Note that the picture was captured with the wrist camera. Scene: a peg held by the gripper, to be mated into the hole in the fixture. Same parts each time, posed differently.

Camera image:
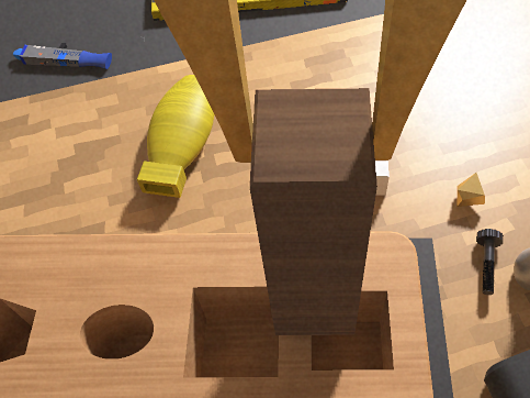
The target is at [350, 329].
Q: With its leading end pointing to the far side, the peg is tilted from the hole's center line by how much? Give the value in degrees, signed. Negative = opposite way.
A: 0
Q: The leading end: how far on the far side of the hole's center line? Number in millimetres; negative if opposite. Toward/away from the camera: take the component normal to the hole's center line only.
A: 12
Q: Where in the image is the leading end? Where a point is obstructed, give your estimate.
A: [314, 298]

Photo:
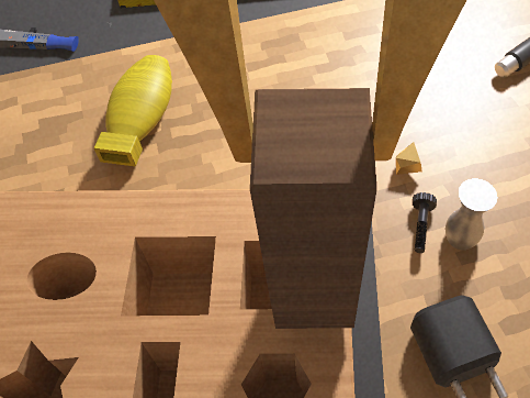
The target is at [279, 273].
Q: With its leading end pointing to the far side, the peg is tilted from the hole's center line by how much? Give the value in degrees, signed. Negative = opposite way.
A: 3
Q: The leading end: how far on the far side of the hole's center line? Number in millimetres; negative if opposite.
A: -13
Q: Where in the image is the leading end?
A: [314, 291]

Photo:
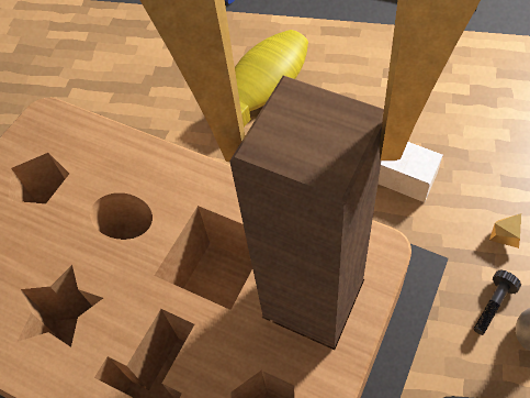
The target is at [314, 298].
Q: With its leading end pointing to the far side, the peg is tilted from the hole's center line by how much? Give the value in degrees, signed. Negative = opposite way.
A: 0
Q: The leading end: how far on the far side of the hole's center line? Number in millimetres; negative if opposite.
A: 0
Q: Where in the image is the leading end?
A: [314, 298]

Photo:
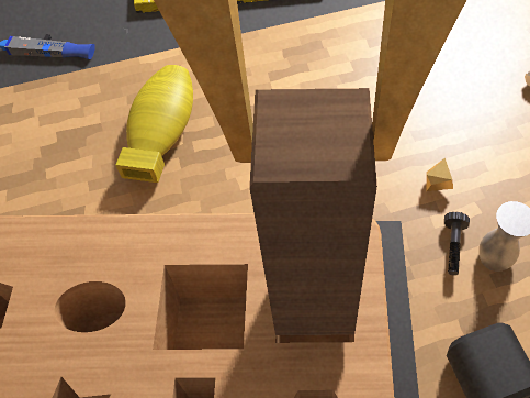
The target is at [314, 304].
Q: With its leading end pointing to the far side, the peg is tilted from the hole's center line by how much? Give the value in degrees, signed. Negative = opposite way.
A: 0
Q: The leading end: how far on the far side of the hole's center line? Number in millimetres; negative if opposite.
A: 0
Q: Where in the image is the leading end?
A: [314, 298]

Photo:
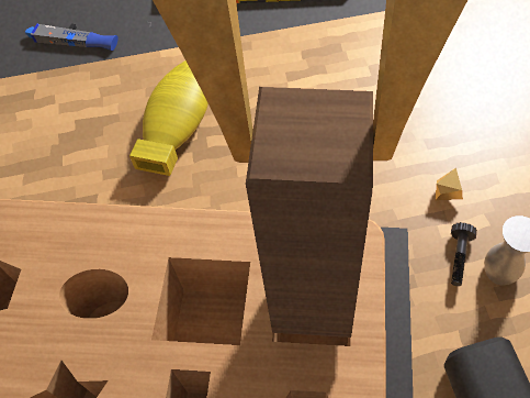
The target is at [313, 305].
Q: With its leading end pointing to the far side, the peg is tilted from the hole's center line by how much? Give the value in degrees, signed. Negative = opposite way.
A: 0
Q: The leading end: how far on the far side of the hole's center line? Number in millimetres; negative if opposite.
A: 0
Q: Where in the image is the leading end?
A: [313, 298]

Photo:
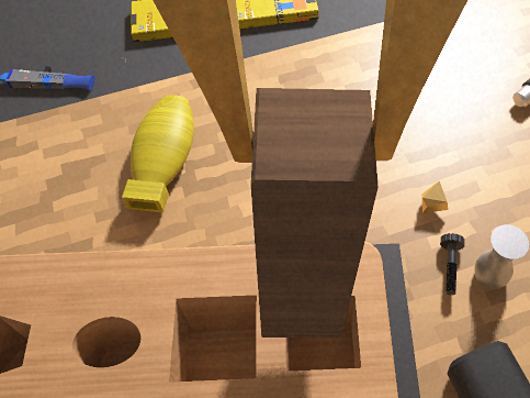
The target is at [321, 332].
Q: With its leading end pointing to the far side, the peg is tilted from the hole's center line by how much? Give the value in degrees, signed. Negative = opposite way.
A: -1
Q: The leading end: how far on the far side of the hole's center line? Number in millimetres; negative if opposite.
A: 5
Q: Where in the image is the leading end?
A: [301, 300]

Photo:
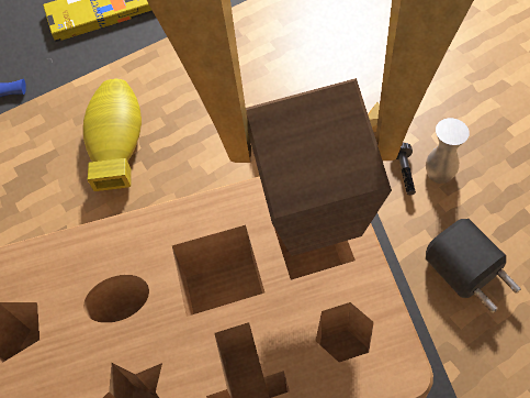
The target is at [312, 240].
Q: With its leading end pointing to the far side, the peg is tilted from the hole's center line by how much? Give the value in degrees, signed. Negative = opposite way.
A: 21
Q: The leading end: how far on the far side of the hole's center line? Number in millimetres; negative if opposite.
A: -3
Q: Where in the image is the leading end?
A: [317, 211]

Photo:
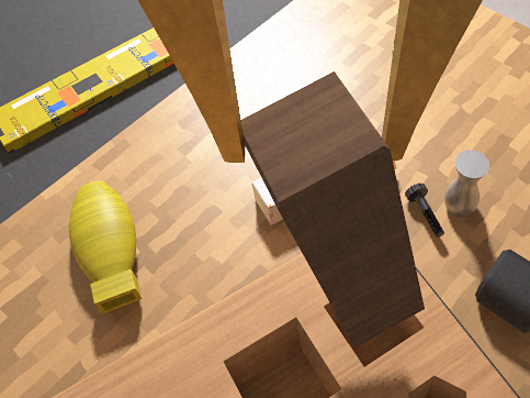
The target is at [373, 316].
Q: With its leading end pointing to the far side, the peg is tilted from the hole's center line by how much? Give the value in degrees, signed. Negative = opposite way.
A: 4
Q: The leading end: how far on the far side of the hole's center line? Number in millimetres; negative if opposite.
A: -3
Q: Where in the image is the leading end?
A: [371, 296]
